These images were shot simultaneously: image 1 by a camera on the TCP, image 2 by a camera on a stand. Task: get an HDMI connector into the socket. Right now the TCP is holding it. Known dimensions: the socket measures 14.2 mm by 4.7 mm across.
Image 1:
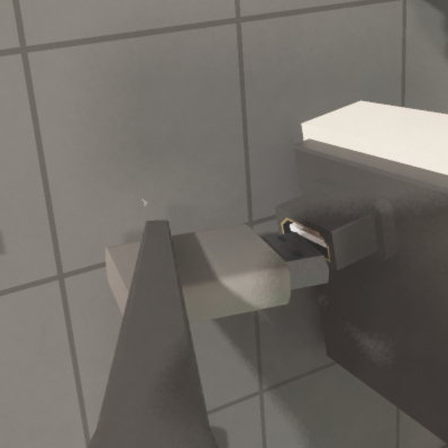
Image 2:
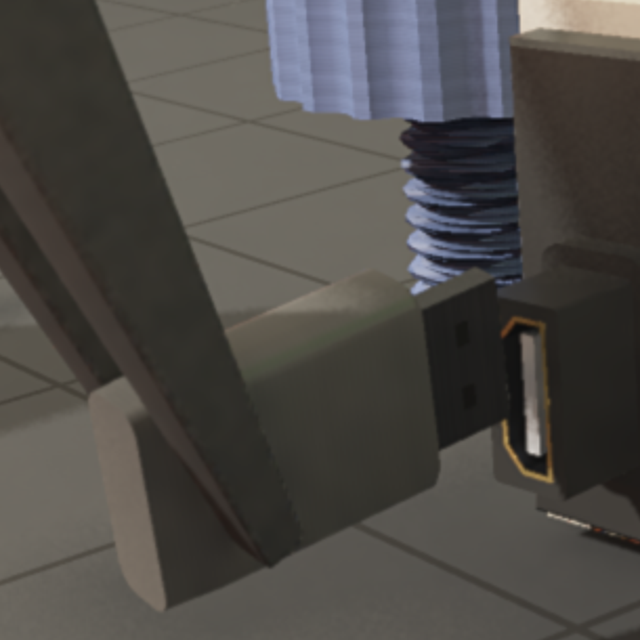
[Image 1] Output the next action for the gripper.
Tilt the HDMI connector's back end 13° down in the image, pivoting on its tip. Twist it 6° counterclockwise, as seen from its back end. Shift the HDMI connector 3.2 mm up in the image and 5.7 mm away from the camera. Then guide it straight in.
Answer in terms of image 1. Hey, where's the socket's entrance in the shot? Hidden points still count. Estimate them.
[304, 237]
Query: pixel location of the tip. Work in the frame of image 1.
[309, 253]
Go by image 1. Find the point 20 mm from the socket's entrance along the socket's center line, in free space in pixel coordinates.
[219, 275]
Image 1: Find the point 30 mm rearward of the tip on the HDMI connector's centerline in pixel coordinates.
[157, 280]
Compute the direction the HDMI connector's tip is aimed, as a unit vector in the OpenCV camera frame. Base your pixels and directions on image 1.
[0.96, -0.13, 0.24]
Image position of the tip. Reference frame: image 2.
[488, 338]
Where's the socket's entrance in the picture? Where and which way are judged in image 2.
[524, 397]
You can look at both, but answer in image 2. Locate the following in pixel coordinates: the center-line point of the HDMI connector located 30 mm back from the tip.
[201, 469]
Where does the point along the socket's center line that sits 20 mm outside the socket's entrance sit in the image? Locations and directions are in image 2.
[365, 466]
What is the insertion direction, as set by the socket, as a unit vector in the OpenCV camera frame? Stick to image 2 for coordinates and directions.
[0.78, -0.25, 0.57]
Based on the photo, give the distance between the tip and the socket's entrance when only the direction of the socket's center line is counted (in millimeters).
3.7 mm
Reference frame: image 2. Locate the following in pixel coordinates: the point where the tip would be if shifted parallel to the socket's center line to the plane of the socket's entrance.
[517, 327]
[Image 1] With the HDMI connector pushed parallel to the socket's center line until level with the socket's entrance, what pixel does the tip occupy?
[325, 246]
